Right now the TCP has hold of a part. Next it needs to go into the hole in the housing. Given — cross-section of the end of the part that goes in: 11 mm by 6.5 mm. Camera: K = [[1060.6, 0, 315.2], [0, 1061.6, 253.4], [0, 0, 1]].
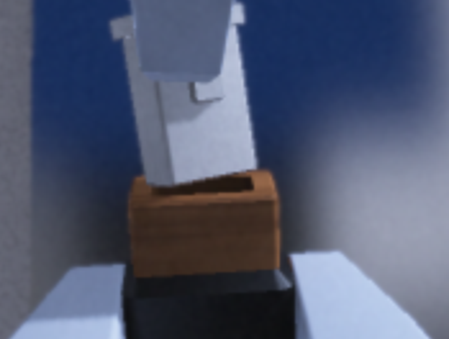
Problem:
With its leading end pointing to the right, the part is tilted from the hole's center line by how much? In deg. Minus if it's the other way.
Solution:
5

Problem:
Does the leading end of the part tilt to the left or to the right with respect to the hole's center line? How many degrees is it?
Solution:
right, 5°

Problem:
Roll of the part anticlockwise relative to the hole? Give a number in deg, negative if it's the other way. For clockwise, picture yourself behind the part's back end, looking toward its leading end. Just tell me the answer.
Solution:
29

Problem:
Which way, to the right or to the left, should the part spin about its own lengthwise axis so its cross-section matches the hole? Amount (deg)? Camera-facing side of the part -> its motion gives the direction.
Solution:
left, 29°

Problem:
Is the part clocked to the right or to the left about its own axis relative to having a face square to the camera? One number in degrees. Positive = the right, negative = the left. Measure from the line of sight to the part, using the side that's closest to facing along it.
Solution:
28

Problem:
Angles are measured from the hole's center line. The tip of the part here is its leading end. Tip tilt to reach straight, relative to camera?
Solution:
10° away from the camera.

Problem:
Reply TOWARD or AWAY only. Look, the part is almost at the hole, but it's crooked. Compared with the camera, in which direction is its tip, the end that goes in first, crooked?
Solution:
TOWARD

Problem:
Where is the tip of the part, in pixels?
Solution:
(201, 178)

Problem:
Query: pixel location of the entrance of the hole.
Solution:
(202, 185)

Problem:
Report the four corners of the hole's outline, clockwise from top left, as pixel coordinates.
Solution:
(152, 180), (251, 175), (255, 191), (150, 196)

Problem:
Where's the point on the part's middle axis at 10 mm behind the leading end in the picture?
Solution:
(188, 88)

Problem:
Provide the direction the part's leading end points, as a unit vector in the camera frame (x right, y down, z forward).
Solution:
[0.14, 0.98, 0.16]

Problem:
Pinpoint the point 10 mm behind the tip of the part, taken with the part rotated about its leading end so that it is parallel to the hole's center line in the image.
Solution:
(196, 89)
